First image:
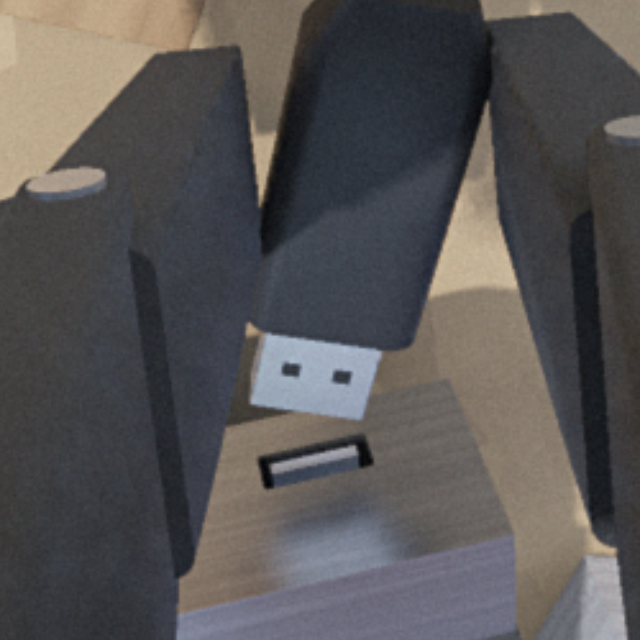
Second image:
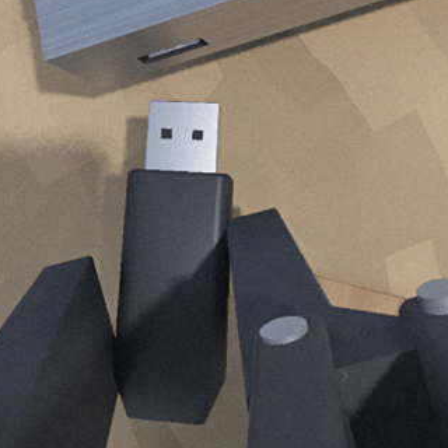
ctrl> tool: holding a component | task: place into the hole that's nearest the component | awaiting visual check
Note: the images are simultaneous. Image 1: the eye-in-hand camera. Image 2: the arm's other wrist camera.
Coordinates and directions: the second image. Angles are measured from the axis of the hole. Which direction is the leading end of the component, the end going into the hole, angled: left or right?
right
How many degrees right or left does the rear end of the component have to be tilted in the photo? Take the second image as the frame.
15.6° right.
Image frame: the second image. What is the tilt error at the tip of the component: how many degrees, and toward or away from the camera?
3.5° toward the camera
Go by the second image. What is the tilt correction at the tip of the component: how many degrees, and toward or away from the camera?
3.5° away from the camera
